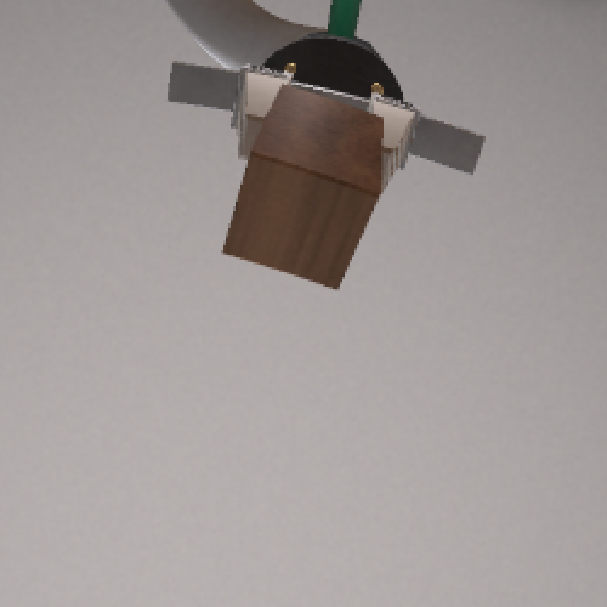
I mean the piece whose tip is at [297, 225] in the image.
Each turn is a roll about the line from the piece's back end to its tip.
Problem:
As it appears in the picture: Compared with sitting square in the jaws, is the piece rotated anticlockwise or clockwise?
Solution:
clockwise
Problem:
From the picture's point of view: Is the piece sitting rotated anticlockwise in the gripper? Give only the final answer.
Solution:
no
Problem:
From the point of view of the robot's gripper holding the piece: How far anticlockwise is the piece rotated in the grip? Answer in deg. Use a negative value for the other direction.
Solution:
5
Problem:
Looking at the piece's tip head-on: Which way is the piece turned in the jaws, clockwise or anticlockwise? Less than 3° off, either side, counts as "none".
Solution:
clockwise
